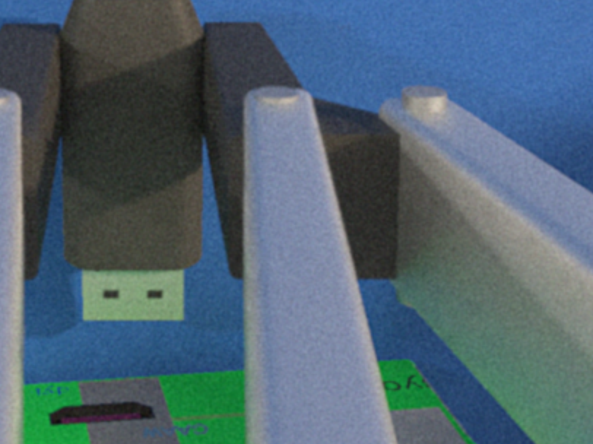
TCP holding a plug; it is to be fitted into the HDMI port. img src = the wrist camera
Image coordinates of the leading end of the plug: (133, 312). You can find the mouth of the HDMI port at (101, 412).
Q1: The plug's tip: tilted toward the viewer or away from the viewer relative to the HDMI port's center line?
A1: Away
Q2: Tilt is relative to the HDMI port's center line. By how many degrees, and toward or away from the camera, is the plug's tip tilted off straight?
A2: 7 degrees, away from the camera.
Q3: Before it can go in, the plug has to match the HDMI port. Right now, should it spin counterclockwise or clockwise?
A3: counterclockwise
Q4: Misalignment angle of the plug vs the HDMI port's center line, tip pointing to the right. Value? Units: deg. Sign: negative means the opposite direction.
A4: 0
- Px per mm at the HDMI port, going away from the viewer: 3.4
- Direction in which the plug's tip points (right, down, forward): [0.01, 0.96, 0.26]
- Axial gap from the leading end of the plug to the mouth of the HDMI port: 14.6 mm
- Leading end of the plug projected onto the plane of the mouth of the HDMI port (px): (134, 409)
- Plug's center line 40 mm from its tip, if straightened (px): (129, 36)
